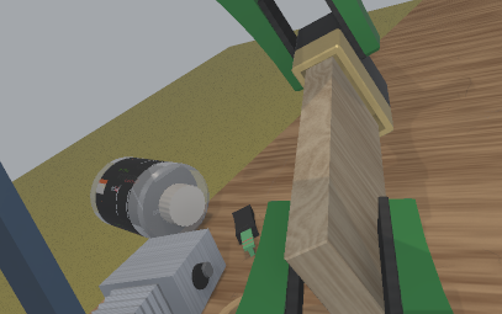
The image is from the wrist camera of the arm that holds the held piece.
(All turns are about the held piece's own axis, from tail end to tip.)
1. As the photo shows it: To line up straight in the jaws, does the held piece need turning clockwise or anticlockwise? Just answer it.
Clockwise
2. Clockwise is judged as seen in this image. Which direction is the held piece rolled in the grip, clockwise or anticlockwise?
Anticlockwise
